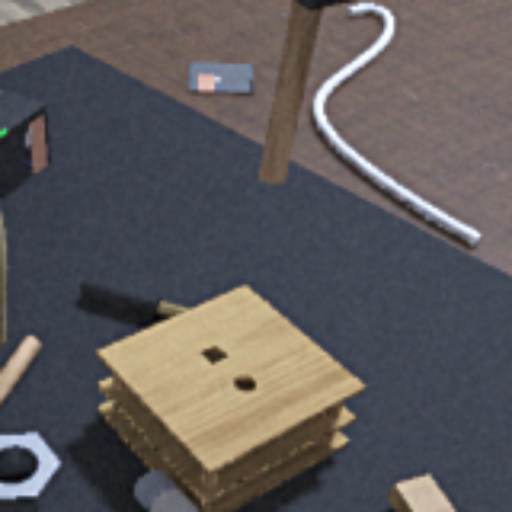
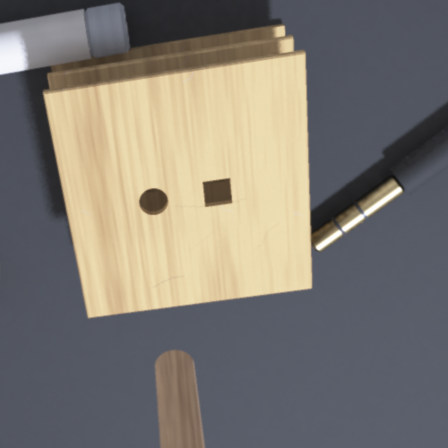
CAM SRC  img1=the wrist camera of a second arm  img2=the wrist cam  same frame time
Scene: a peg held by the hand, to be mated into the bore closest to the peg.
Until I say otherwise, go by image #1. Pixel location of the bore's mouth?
x=245, y=383

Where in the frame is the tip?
x=272, y=177

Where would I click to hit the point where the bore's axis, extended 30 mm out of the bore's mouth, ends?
x=256, y=311

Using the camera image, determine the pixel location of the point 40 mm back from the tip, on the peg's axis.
x=306, y=10

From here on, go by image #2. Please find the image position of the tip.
x=174, y=365

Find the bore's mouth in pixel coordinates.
x=153, y=201

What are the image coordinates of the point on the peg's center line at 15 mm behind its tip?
x=180, y=423

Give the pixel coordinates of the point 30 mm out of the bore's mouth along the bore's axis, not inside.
x=159, y=256

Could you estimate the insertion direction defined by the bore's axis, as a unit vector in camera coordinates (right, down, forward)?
[0.00, -0.53, 0.85]

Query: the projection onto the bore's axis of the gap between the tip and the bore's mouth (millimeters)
74.4 mm

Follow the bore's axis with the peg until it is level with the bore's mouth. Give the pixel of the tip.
x=155, y=196

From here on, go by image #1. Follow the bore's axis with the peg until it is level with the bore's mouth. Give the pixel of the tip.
x=240, y=384

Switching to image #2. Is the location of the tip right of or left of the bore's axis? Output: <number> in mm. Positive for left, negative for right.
-0.5

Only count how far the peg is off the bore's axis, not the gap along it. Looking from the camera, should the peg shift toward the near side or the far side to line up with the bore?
Far side

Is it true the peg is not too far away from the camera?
Yes

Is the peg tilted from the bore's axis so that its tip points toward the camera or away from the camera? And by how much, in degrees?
Toward, 3 degrees

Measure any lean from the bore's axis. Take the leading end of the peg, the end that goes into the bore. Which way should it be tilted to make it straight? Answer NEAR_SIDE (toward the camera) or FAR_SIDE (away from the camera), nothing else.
FAR_SIDE

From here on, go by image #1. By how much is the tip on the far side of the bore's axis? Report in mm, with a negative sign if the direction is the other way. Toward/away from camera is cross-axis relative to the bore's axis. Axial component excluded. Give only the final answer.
-0.5
